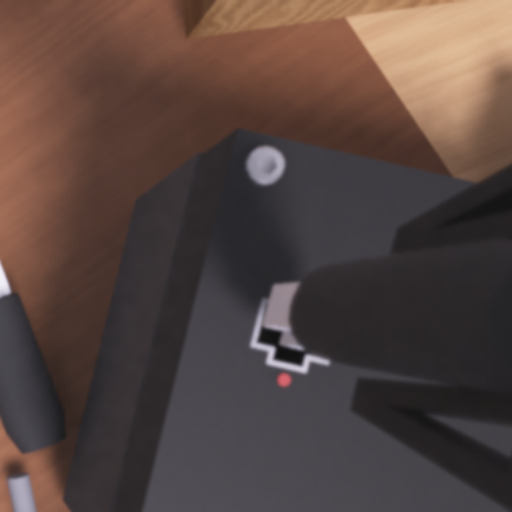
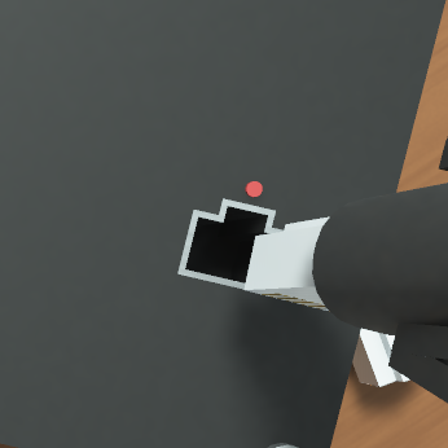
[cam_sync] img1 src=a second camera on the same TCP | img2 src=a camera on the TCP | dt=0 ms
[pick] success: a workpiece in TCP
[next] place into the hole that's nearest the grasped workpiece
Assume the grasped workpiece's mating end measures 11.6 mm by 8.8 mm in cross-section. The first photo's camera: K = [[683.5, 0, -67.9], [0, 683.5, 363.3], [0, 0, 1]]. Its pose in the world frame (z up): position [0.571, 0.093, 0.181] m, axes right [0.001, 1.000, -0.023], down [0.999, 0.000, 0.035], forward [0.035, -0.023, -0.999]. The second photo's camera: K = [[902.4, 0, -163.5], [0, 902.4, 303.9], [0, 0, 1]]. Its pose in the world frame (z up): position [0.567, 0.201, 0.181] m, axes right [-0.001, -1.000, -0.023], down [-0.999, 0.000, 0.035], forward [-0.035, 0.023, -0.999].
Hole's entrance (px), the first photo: [295, 331]
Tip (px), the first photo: [305, 313]
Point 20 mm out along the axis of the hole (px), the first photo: [367, 329]
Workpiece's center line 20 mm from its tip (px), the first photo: [367, 315]
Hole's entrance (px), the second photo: [236, 253]
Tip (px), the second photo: [293, 274]
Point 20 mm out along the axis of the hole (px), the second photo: [315, 249]
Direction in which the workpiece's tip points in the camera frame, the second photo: [-0.09, 0.01, 1.00]
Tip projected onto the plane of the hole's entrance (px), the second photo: [260, 274]
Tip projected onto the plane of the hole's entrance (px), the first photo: [277, 315]
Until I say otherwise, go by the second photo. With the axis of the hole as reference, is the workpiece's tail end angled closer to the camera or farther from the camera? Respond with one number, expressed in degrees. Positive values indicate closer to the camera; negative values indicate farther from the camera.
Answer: -7
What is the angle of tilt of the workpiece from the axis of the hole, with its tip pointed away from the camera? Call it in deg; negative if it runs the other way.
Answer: -7
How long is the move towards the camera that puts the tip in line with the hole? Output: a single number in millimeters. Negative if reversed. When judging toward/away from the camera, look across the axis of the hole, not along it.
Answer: 3
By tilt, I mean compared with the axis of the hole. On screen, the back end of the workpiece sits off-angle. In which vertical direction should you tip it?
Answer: Down
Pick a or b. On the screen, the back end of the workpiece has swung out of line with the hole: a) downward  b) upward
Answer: b
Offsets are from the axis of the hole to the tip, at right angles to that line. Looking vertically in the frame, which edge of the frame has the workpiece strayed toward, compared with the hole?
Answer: The bottom edge
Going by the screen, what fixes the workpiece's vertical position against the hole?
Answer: Bring it higher
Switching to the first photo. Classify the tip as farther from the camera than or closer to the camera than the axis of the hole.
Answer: Closer
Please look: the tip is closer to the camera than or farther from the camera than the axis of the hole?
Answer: Closer
